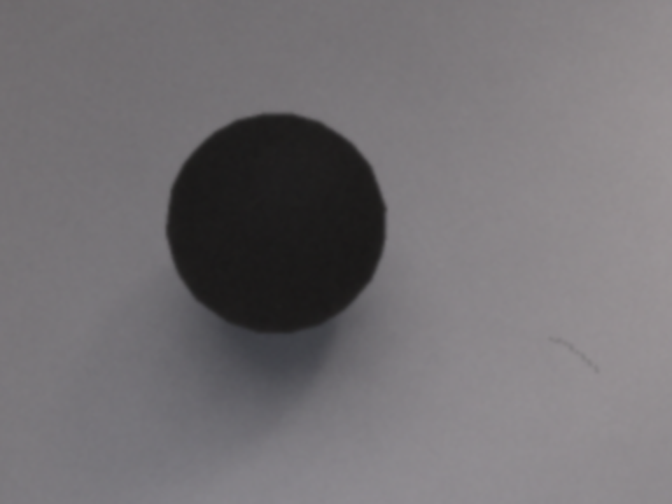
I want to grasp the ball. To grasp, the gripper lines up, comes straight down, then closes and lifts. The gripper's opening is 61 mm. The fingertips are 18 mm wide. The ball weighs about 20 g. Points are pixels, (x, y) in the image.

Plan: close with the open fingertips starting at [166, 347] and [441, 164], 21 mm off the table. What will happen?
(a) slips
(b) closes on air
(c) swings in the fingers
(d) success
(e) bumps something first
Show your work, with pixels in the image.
Way in: clear.
The fingers overlap it by 19 mm from their tips.
Width at the pads: 38 mm
Once gripped, the pads press on it about 10° from head-on.
Weight: about 20 g
Center of mass: [277, 223], 9 mm horizontally from the middle of where it's gripped
The pads can hold that.
Answer: d
